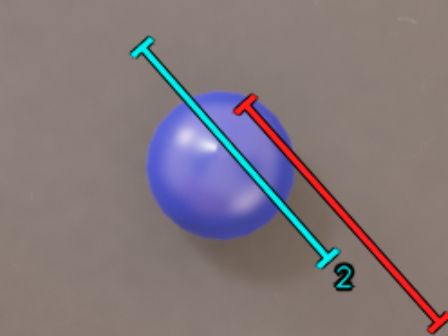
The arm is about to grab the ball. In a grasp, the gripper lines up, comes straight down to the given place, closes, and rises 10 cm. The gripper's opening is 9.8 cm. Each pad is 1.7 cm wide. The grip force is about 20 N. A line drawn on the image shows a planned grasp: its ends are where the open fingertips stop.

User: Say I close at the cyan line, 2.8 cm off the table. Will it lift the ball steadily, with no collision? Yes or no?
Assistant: Yes
